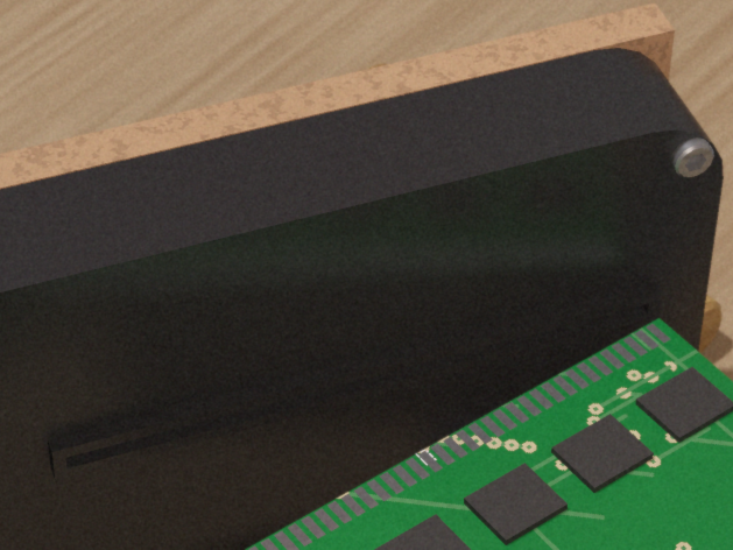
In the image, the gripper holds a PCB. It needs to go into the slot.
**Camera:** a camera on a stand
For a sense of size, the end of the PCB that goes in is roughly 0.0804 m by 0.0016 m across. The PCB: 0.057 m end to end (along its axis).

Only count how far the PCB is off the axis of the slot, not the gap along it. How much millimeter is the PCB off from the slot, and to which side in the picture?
1.7 mm to the right

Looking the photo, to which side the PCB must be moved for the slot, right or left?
Left

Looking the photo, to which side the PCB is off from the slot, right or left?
Right

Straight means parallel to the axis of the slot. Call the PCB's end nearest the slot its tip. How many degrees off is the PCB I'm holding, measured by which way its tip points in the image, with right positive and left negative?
-16°

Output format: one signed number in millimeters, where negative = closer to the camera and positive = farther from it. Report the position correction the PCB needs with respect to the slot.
0.7

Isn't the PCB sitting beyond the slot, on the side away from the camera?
No

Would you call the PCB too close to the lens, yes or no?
Yes
